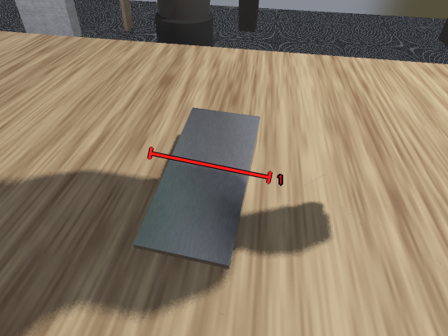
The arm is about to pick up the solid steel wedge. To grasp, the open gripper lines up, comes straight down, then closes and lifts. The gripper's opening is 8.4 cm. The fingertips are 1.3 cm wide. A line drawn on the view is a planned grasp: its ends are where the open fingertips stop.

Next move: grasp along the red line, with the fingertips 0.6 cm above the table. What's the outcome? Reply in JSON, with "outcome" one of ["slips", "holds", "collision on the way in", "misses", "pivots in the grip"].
{"outcome": "holds"}
